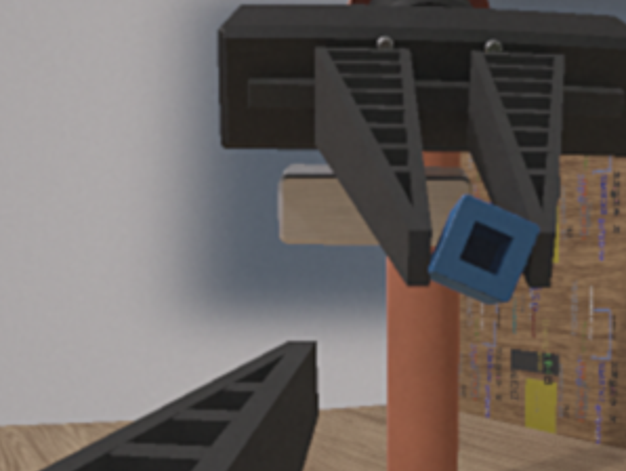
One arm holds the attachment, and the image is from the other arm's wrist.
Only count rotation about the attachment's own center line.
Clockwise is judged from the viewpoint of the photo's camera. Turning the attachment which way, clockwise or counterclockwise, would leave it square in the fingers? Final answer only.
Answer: counterclockwise
